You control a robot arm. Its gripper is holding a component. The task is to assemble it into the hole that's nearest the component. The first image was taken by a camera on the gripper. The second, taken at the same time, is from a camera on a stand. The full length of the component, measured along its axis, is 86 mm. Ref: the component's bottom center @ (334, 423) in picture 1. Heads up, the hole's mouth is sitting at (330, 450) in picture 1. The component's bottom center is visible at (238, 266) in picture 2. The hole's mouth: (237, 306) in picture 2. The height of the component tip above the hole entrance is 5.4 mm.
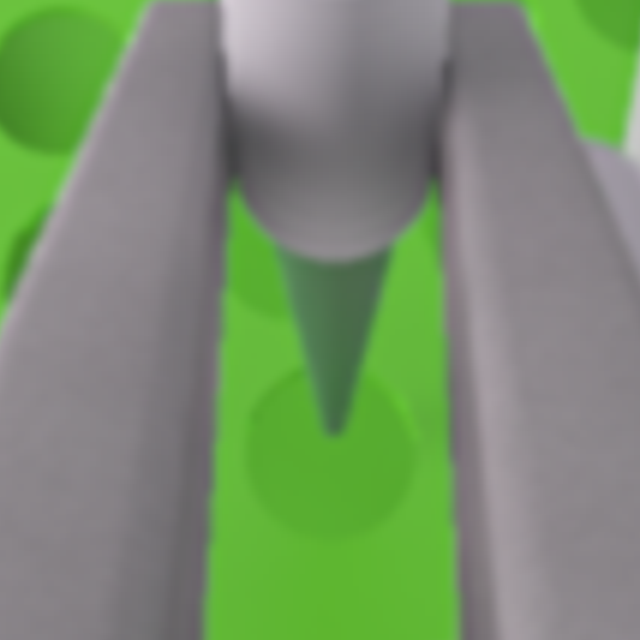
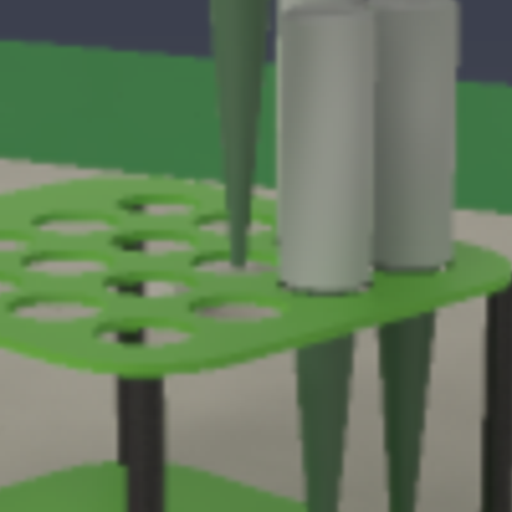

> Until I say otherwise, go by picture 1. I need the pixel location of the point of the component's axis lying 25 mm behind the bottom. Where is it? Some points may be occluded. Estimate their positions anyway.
(334, 302)

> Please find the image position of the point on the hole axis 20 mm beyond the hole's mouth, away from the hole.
(330, 359)

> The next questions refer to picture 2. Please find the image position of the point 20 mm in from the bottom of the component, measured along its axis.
(239, 118)

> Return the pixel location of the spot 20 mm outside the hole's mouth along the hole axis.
(238, 159)

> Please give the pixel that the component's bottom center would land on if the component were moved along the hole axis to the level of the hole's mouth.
(238, 306)

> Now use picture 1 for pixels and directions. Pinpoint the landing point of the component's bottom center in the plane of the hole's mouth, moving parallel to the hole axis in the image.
(333, 447)

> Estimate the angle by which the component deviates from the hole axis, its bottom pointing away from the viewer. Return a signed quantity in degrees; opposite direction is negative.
0
